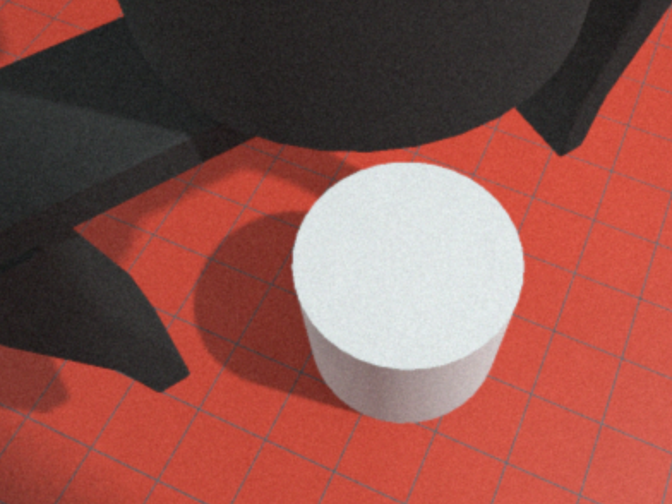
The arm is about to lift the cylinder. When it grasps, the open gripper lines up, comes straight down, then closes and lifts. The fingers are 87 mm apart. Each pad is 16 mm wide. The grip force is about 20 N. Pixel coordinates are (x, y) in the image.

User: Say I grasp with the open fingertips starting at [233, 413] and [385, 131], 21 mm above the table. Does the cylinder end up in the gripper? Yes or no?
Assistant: No
